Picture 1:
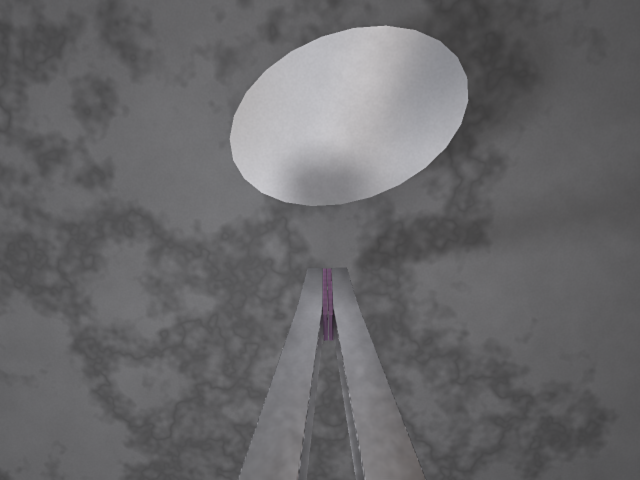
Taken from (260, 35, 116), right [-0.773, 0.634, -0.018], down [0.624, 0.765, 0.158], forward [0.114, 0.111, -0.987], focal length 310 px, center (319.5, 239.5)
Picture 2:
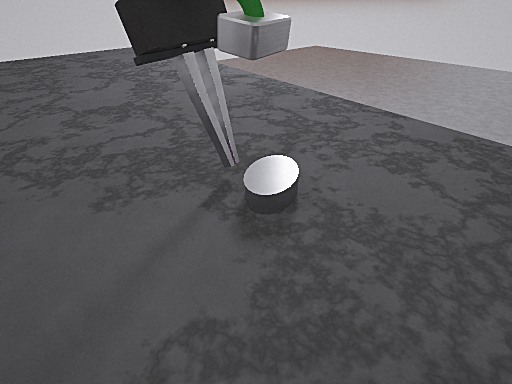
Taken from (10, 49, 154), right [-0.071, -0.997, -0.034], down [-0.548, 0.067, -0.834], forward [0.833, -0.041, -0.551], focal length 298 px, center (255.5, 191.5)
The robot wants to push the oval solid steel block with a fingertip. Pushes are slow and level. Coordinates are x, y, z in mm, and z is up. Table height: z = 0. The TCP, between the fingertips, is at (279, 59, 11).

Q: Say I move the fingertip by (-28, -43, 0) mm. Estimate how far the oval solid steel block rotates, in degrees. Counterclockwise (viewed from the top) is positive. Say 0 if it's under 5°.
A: -18
